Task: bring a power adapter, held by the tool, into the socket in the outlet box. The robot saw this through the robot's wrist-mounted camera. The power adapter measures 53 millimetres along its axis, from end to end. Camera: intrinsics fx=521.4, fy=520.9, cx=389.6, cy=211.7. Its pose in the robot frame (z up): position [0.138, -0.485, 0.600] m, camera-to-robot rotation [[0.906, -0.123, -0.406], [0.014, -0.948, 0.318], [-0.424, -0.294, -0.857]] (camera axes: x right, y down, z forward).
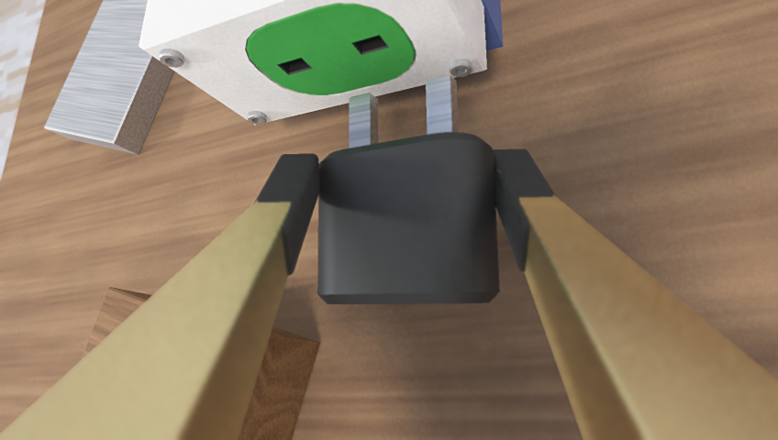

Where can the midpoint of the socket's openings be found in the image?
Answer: (331, 56)
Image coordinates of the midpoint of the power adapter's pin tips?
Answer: (400, 88)
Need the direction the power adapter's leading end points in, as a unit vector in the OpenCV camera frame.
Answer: [-0.01, -0.99, 0.16]
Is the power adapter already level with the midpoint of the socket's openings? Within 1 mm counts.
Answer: no
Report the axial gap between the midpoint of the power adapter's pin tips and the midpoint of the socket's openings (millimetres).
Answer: 7.4
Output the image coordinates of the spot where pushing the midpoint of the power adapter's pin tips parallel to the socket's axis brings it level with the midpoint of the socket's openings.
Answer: (400, 62)
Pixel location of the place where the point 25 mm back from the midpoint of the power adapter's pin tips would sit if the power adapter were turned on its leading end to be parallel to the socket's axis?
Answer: (399, 180)
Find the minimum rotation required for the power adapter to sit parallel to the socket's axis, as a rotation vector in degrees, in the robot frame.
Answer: [-9, 0, 3]
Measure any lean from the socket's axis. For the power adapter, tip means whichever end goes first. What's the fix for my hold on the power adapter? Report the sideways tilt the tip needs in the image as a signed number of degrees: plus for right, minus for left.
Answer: 2°
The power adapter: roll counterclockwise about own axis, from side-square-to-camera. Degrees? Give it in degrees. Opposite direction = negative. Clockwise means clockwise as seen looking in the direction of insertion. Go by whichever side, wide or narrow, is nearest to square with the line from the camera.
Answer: 28
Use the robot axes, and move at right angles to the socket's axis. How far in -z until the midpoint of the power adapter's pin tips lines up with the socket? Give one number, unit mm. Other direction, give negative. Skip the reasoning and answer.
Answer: -9.6
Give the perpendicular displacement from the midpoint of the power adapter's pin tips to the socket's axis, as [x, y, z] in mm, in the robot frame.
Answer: [-14.8, 0.0, 9.6]
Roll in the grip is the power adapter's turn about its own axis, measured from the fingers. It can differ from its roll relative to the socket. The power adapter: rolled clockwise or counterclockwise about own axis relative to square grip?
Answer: counterclockwise
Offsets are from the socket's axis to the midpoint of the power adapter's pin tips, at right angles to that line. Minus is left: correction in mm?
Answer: -17.6 mm
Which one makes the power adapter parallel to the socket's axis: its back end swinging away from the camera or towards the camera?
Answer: towards
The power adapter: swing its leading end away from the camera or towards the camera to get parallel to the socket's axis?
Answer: away
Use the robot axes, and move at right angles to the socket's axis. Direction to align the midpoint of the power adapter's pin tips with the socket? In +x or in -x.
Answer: -x
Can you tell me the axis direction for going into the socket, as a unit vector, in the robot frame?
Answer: [0.00, 1.00, 0.00]
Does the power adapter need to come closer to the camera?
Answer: Yes.
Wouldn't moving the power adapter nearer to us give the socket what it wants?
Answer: Yes
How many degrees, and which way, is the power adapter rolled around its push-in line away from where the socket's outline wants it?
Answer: 4° counterclockwise.
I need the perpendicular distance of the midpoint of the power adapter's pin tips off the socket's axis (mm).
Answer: 17.7
